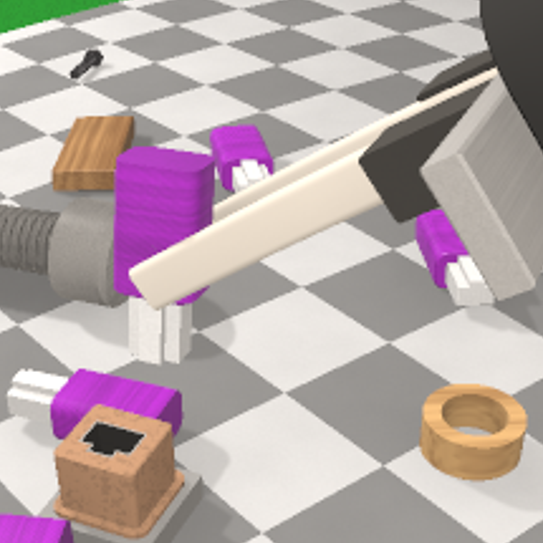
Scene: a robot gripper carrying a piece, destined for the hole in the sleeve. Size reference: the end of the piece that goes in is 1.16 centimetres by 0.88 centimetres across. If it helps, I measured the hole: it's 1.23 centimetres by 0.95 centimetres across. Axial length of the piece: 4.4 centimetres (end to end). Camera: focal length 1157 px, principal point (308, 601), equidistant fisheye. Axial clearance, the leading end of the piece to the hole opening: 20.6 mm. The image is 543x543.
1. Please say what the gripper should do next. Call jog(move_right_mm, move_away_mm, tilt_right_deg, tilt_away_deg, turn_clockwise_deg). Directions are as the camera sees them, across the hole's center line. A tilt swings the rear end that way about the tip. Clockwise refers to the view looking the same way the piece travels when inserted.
jog(-11.9, -1.7, -5, -7, 5)

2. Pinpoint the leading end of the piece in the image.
(159, 352)

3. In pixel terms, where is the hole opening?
(112, 437)

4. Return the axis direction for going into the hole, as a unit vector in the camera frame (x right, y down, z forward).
[-0.02, 0.68, 0.73]

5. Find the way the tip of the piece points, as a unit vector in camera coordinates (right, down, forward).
[-0.09, 0.77, 0.63]

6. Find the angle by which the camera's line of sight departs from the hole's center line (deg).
51°

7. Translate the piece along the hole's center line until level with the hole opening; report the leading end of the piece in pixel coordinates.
(165, 427)

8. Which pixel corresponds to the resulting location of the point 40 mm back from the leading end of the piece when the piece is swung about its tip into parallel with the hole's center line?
(148, 186)
